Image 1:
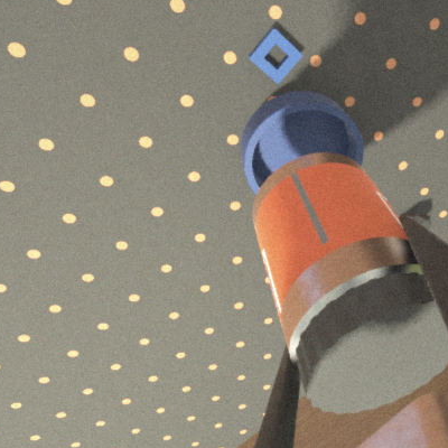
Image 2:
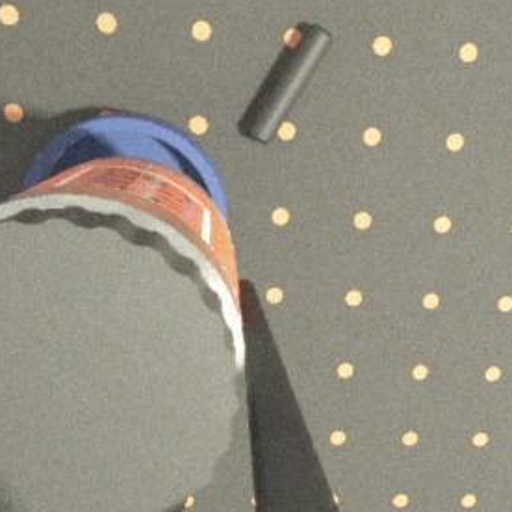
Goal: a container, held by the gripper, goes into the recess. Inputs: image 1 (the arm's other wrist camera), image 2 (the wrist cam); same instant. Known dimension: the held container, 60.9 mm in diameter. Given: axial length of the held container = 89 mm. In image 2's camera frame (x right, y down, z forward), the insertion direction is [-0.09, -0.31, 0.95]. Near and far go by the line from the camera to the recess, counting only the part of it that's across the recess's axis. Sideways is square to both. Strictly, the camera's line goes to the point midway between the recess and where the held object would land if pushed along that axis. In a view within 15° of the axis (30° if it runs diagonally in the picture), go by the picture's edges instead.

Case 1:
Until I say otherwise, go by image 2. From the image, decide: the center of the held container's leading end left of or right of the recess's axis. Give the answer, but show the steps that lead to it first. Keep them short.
Leading end at (129, 261), recess at (125, 221)
Gap along the axis ≈ 39.3 mm
Pushed straight in, it lands at (144, 227)
Its miss has a component of 19.5 px right
Scale that way ≈ 2.95 px/mm
Offset = 19.5 / 2.95 = 6.6 mm
Final answer: right
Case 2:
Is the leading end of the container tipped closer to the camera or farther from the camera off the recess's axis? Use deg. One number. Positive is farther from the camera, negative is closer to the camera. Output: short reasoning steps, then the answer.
Leading end at (129, 261)
50 mm back along its center line: (99, 317)
If it were straight, that would be at (98, 330)
The difference has a component of 11.7 px closer to the camera
At about 4.27 px/mm, that's 11.7 / 4.27 = 2.7 mm
Its tail end leans asin(2.7 / 50) = 3° that way, so its leading end points farther from the camera
Final answer: 3
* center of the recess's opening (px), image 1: (306, 161)
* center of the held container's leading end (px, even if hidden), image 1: (313, 204)
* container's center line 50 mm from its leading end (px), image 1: (349, 277)
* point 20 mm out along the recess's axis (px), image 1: (315, 178)
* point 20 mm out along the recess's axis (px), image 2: (116, 236)
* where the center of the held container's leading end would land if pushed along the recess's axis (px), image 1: (296, 167)
